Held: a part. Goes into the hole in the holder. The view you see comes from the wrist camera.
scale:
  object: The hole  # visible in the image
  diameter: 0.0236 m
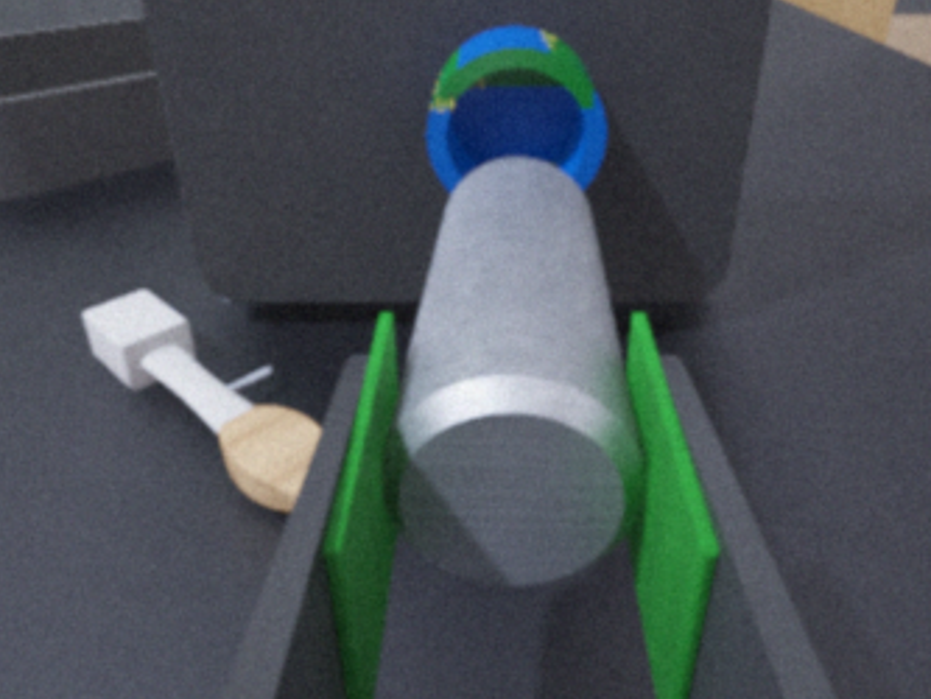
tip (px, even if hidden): (517, 224)
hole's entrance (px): (516, 138)
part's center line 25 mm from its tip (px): (516, 299)
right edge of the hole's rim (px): (586, 133)
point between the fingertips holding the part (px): (511, 401)
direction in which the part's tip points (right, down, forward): [0.03, -0.43, 0.90]
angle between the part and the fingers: 4°
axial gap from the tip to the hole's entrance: 15.4 mm
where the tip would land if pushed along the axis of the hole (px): (515, 186)
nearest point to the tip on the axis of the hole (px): (519, 171)
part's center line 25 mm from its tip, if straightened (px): (523, 308)

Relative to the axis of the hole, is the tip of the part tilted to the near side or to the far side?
far side

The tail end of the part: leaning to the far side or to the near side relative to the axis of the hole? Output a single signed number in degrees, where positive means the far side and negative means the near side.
-3

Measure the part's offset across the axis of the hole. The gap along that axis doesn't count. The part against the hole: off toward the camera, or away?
away

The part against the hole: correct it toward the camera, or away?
toward the camera

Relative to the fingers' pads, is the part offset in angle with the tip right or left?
right

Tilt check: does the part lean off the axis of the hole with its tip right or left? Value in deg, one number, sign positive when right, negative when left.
2

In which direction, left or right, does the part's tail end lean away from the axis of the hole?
left
